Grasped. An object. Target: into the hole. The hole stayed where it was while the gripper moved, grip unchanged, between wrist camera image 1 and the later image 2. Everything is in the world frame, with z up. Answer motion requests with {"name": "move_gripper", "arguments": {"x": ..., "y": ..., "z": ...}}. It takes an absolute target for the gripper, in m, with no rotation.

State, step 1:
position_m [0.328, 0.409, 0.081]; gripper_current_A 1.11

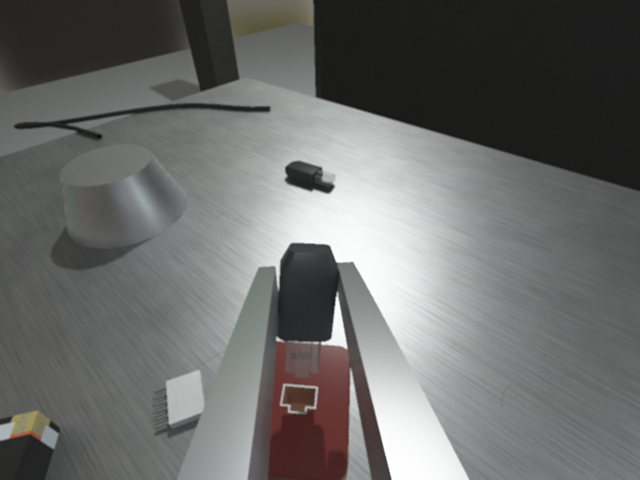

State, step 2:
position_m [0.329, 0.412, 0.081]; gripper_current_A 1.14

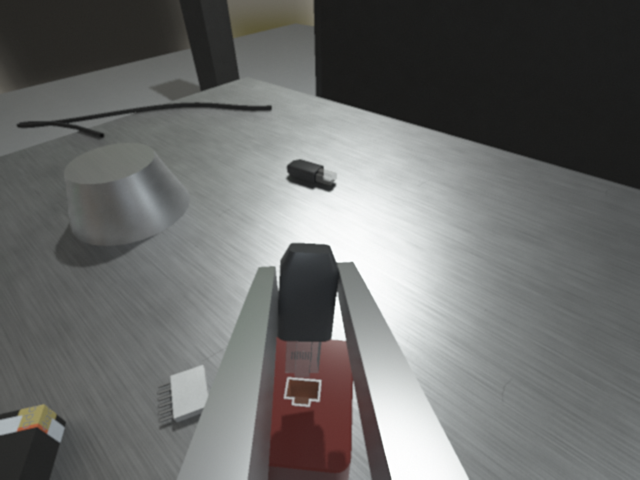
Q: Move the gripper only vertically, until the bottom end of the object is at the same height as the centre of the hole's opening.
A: {"name": "move_gripper", "arguments": {"x": 0.329, "y": 0.412, "z": 0.066}}
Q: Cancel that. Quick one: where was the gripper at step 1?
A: [0.328, 0.409, 0.081]
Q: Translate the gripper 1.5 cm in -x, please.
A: {"name": "move_gripper", "arguments": {"x": 0.314, "y": 0.412, "z": 0.081}}
